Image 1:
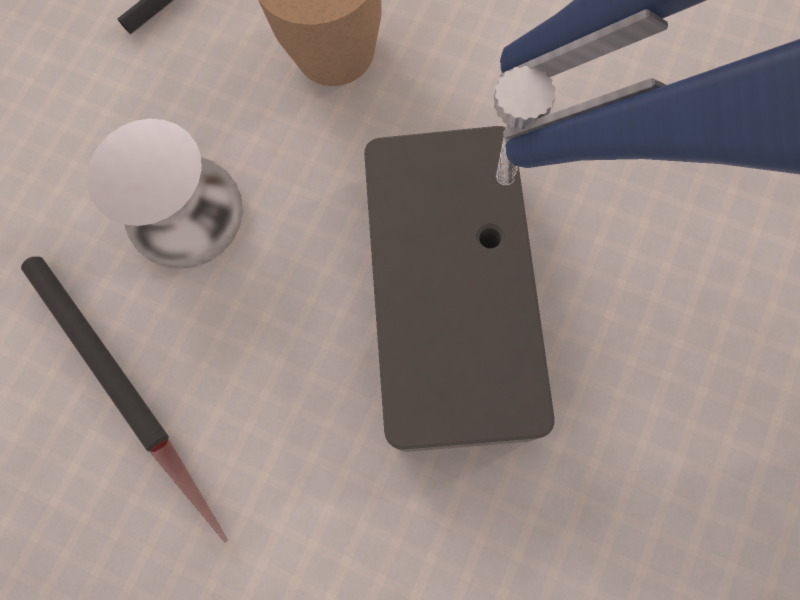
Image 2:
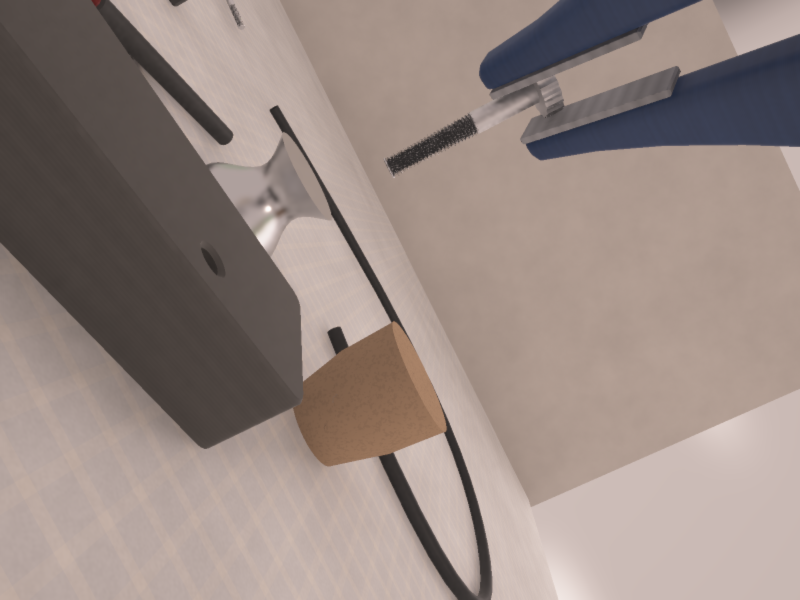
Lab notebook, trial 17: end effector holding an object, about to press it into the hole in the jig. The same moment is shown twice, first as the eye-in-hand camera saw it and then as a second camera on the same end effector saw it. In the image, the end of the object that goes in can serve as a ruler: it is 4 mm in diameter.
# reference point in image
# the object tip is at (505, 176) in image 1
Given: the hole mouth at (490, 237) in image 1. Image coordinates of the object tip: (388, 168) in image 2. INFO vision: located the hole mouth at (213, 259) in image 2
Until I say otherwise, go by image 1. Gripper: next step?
It's lined up and straight, so slide it straight in.
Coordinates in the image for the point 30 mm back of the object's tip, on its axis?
(524, 93)
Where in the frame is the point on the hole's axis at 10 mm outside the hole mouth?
(493, 222)
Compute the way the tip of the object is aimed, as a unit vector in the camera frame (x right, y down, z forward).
[0.06, 0.25, 0.97]
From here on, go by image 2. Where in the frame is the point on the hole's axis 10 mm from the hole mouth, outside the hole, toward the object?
(261, 233)
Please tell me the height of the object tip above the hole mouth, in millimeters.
35.1 mm
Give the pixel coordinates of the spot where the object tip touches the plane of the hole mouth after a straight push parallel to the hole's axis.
(212, 259)
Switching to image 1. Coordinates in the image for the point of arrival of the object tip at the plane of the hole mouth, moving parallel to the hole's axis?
(491, 237)
